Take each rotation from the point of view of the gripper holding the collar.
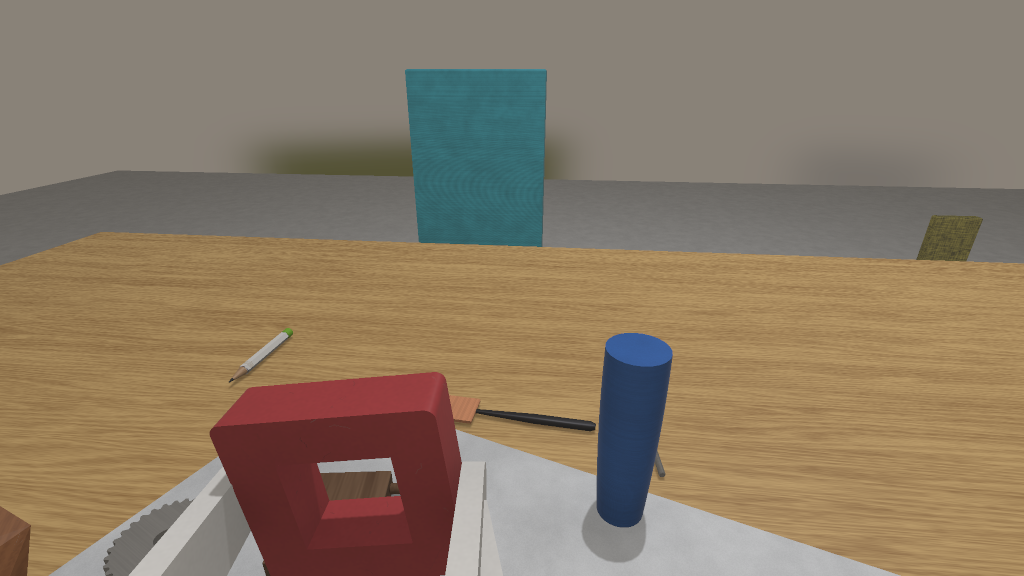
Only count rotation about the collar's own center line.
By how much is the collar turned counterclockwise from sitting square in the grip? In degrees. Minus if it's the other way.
+6
